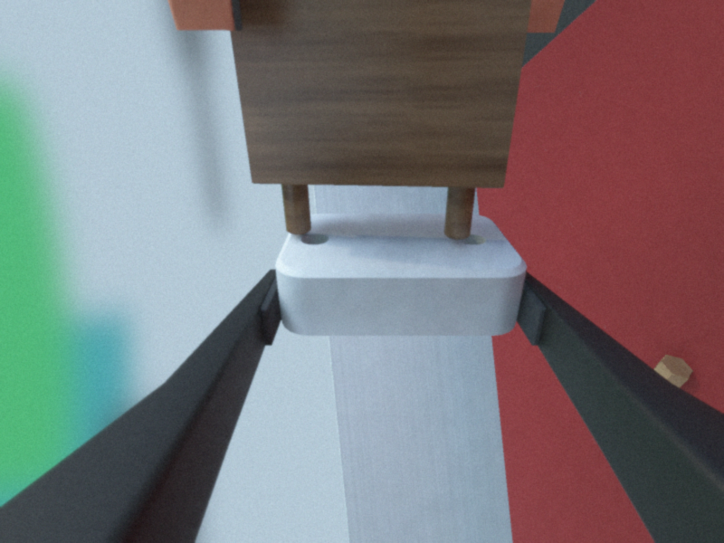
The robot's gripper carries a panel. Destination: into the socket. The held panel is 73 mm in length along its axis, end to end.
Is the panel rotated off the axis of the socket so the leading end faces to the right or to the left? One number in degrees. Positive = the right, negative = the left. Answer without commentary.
0.5

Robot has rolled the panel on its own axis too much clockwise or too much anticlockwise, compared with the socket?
clockwise

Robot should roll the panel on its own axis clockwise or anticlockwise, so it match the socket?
anticlockwise

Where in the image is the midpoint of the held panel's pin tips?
x=376, y=233

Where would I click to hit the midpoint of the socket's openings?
x=393, y=239

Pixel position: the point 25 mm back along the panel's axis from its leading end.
x=376, y=141

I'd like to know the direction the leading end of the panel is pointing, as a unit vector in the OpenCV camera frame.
[0.01, 0.88, 0.47]

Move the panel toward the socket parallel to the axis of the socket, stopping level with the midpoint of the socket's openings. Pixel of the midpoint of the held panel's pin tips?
x=376, y=239
